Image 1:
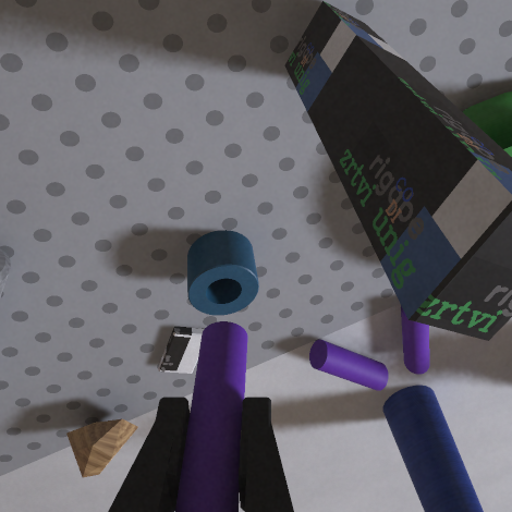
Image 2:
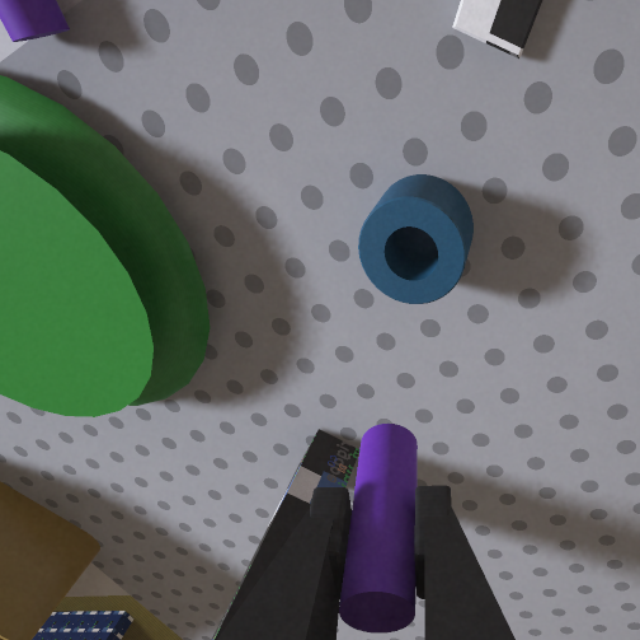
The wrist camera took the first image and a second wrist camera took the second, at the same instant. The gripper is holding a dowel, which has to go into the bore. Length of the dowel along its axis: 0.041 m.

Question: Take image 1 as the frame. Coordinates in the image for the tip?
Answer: (224, 336)
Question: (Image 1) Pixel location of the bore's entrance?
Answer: (223, 291)
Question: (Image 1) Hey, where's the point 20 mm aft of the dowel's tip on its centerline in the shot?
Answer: (216, 415)
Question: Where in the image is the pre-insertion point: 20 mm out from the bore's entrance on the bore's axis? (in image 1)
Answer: (228, 340)
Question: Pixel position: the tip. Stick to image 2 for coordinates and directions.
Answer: (389, 445)
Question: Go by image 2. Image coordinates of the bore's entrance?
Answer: (411, 254)
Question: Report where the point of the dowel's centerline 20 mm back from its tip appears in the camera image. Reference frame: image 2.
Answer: (384, 514)
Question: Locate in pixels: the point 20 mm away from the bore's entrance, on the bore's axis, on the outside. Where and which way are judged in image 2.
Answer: (393, 291)
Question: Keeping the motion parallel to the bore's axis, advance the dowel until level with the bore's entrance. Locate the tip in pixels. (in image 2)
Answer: (419, 353)
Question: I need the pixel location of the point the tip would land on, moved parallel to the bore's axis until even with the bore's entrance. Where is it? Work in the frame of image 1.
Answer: (216, 235)
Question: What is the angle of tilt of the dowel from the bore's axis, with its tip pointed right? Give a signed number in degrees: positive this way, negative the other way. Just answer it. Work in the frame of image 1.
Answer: 10
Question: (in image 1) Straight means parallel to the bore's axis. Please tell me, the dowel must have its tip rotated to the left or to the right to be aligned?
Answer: To the left.
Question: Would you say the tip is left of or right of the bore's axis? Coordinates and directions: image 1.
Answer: left
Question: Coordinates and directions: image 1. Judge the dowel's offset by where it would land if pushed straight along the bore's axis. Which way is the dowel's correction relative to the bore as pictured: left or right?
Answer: Right
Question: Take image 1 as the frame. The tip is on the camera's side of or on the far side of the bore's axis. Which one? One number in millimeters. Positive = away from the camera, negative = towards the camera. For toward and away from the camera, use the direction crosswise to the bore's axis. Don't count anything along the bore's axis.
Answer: -27.6
